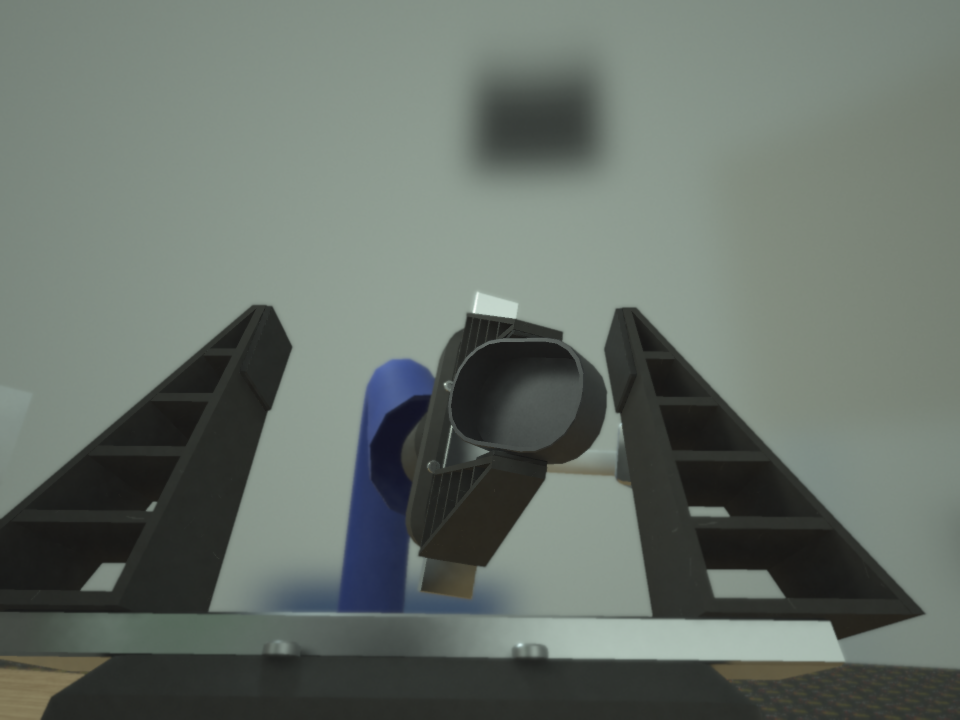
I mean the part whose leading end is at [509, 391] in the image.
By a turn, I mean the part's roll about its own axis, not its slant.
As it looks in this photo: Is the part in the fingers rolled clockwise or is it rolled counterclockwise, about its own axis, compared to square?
Clockwise

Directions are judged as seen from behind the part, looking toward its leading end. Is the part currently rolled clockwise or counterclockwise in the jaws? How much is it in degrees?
Counterclockwise, 5 deg

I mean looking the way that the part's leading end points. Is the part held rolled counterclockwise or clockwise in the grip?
Counterclockwise

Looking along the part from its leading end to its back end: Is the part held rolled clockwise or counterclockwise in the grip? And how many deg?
Clockwise, 5 deg
